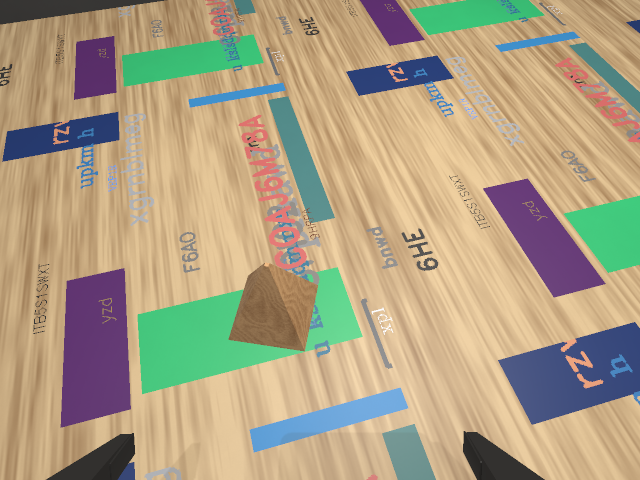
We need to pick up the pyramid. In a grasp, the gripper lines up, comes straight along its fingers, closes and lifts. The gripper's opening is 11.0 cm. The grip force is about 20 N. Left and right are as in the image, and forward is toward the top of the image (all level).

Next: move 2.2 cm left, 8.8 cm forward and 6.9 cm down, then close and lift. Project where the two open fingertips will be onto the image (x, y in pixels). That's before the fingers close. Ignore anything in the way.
(170, 314) and (369, 312)

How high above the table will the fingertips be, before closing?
3.2 cm

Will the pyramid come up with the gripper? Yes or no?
No

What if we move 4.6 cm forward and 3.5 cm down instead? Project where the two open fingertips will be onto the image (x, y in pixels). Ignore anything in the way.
(181, 360) and (428, 359)

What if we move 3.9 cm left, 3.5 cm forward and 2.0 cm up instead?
(27, 321) and (343, 318)

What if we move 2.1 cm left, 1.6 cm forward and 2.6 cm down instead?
(110, 421) and (388, 420)
